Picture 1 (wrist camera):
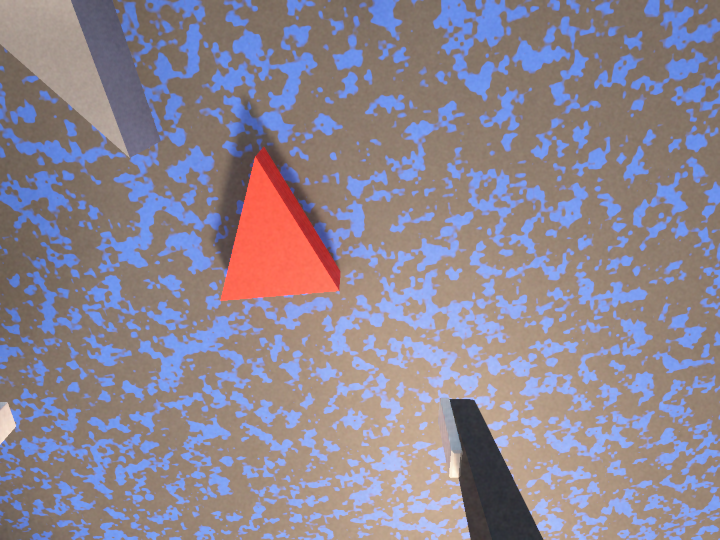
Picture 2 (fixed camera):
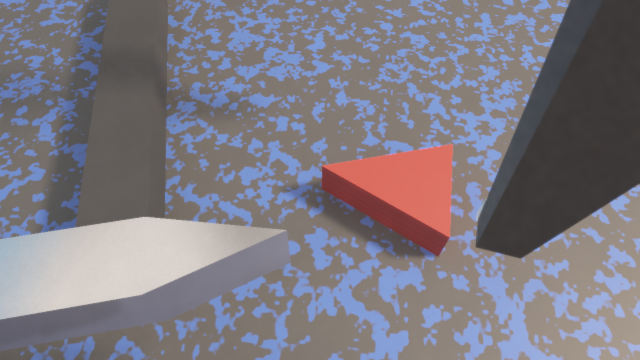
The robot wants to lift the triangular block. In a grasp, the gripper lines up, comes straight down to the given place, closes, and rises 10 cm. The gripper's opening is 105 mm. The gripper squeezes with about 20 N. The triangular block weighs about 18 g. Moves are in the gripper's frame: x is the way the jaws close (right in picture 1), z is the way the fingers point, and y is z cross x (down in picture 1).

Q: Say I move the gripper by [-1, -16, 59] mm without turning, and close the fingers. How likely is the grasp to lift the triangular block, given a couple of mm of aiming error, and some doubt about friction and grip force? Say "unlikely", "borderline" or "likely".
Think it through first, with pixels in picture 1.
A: Open fingertips: [103, 259] and [414, 256]
Their height above the table: 28 mm
Way in: clear.
Between the pads: nothing. They close 11 mm short of it.
Answer: unlikely
